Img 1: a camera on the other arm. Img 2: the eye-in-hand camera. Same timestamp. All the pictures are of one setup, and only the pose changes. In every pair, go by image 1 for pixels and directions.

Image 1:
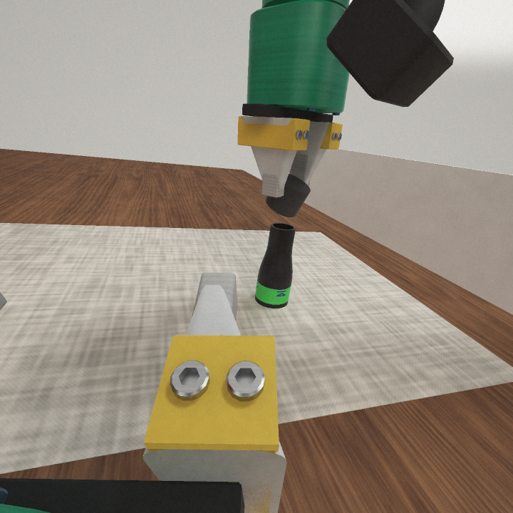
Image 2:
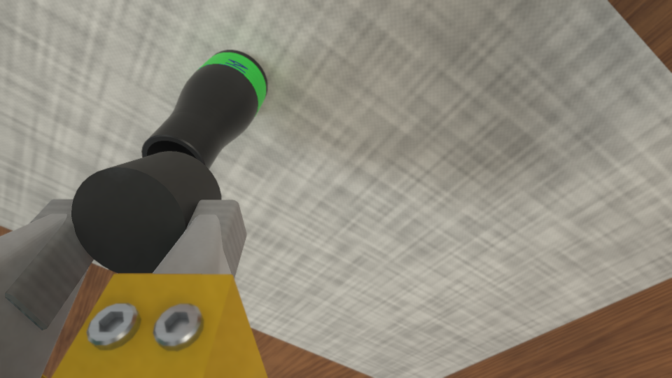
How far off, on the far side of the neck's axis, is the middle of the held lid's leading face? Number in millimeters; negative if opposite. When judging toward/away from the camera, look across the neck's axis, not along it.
-7.8
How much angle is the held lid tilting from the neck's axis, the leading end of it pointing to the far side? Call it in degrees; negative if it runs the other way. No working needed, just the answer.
13.4
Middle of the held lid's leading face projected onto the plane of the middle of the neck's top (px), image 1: (277, 228)

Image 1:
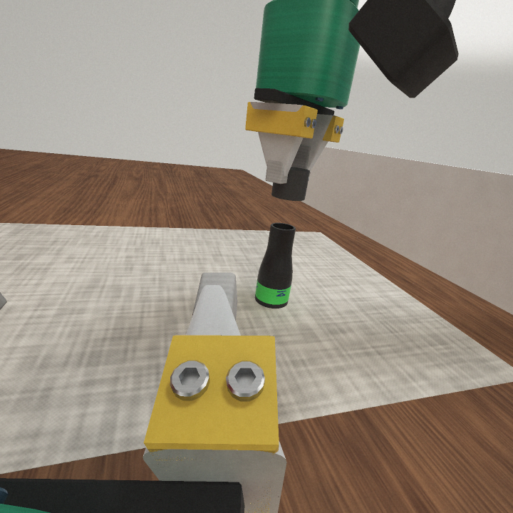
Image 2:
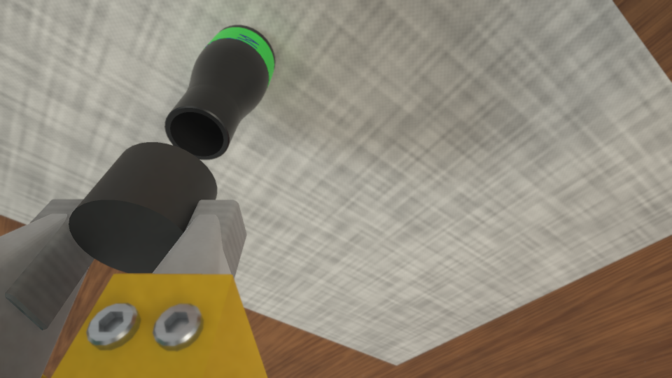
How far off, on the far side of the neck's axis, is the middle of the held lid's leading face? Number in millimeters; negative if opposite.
0.0
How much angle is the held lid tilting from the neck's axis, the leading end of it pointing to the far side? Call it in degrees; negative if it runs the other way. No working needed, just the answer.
0.0
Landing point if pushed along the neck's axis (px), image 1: (283, 226)
